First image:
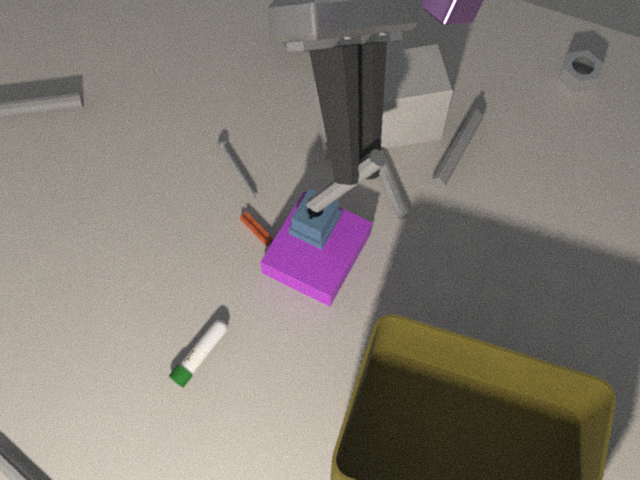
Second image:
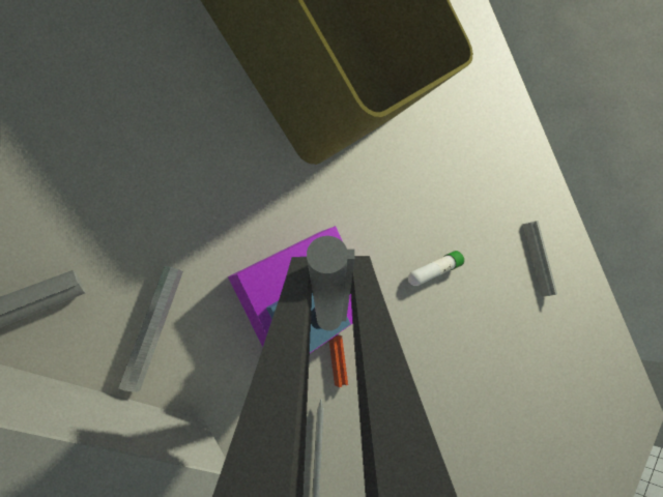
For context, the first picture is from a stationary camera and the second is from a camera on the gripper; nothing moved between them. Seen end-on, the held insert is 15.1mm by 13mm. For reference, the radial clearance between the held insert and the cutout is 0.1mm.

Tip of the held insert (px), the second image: (329, 318)
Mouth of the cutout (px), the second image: (320, 317)
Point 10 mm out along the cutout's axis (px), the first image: (315, 203)
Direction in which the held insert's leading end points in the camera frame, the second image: [0.00, 0.43, 0.90]
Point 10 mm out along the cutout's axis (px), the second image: (329, 318)

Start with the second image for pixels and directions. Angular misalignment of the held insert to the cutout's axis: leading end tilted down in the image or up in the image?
Down

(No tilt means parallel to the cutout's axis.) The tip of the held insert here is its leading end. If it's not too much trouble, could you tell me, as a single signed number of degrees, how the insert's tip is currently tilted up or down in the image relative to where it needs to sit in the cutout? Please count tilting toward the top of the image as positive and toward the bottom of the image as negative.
-14°
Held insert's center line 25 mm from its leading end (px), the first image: (333, 190)
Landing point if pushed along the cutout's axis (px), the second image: (320, 317)
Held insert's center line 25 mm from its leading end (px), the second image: (329, 304)
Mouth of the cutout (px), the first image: (315, 210)

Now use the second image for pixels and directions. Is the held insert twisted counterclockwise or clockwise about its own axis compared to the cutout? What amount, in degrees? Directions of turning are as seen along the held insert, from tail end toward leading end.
32° clockwise

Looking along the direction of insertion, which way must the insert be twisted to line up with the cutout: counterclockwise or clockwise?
counterclockwise

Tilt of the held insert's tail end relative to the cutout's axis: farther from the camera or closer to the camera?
Closer

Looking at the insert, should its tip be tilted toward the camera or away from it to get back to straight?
toward
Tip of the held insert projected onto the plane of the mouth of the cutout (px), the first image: (315, 210)
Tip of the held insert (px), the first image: (315, 204)
